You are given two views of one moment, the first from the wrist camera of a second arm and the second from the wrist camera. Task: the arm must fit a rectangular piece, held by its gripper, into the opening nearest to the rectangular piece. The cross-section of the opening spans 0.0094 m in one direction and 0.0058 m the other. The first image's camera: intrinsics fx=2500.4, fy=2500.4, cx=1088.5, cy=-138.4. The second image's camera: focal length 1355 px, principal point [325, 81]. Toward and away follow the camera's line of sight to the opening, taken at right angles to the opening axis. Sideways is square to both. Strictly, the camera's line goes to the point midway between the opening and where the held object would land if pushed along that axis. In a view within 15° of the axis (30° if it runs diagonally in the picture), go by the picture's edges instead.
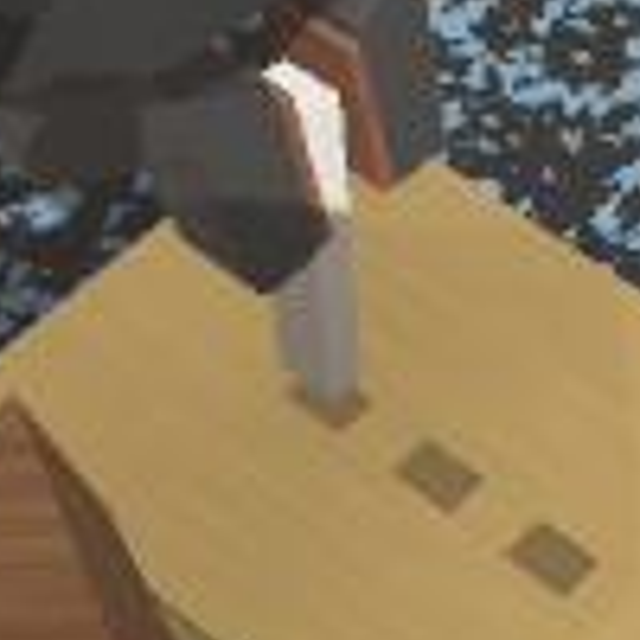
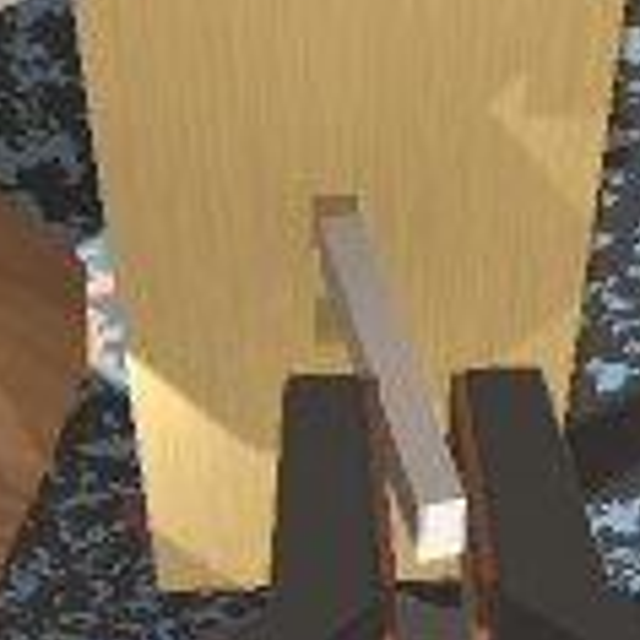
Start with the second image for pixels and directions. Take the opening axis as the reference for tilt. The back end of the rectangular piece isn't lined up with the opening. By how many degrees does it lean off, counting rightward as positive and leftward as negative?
+11°
